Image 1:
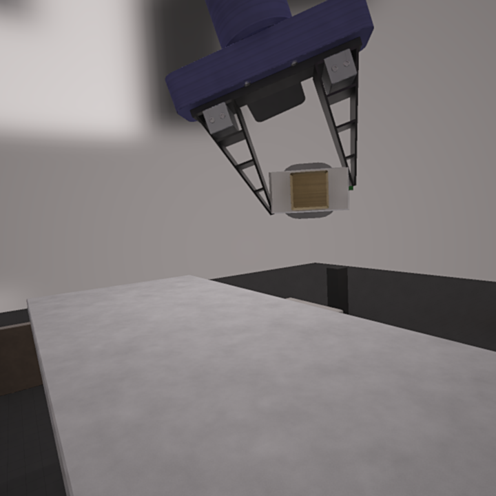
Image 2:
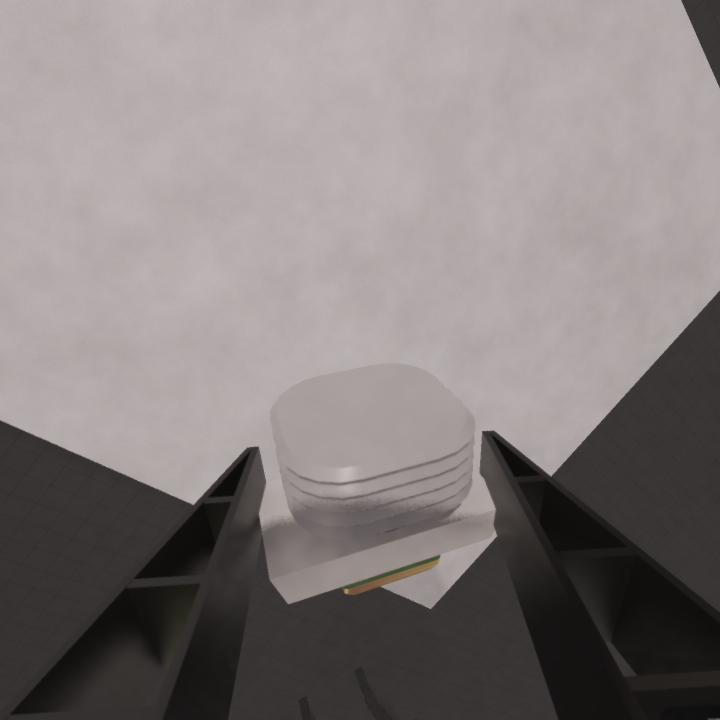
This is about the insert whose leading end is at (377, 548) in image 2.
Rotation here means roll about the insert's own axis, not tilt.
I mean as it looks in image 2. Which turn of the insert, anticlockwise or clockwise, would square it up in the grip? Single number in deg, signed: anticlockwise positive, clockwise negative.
-16
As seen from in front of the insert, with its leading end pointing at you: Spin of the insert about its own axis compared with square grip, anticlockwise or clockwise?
clockwise
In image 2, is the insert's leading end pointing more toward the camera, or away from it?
away
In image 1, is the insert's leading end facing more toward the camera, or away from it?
toward
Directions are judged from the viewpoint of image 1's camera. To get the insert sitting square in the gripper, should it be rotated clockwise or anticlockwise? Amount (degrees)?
16° anticlockwise
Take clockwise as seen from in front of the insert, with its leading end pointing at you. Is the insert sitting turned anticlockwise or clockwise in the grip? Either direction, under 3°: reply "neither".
clockwise
